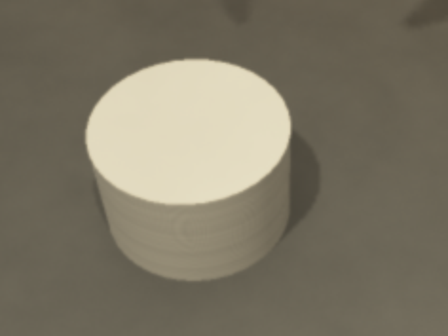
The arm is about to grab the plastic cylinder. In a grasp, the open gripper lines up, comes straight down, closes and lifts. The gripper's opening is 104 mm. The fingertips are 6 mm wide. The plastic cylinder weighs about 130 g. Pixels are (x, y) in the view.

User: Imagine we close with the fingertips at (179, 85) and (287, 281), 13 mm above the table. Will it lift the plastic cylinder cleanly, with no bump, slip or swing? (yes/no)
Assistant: yes
